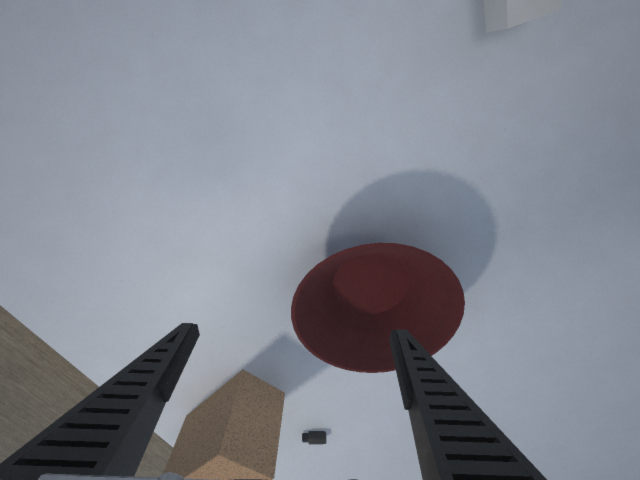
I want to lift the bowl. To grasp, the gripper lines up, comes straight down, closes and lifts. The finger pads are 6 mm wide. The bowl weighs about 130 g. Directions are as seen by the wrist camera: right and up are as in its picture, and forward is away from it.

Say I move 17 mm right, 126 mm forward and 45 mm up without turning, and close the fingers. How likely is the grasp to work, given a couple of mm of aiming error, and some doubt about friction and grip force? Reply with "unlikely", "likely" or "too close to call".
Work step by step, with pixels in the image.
Open fingertips: (282, 226) and (375, 229)
Their height above the table: 29 mm
Way in: a finger hits the bowl at (378, 242).
Answer: unlikely

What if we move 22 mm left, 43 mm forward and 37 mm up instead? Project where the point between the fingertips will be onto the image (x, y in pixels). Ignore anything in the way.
(259, 236)

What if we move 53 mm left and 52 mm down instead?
(157, 465)

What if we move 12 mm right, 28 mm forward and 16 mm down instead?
(323, 347)

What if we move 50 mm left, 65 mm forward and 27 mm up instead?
(220, 253)

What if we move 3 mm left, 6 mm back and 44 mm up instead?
(284, 218)

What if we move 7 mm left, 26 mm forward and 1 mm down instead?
(284, 318)

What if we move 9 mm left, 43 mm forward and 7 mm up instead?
(283, 294)
